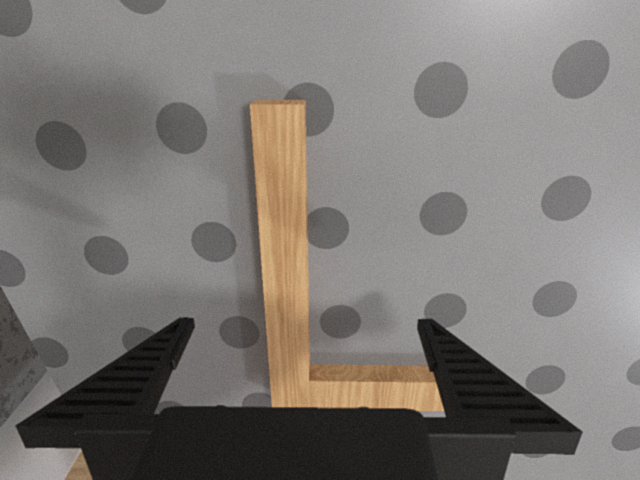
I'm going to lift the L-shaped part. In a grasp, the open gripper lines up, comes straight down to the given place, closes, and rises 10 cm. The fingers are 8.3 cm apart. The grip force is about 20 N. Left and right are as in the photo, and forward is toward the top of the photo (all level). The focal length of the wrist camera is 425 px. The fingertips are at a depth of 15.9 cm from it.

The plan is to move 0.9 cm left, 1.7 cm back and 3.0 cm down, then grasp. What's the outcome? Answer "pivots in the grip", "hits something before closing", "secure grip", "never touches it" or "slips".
secure grip

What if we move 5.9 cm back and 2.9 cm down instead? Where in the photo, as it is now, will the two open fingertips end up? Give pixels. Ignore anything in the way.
(226, 382) and (394, 383)

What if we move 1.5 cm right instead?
(234, 322) and (457, 323)

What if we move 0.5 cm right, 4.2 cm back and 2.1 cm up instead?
(207, 447) and (430, 450)

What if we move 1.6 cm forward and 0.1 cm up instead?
(188, 287) and (421, 288)

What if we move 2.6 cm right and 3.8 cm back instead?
(268, 397) and (471, 399)
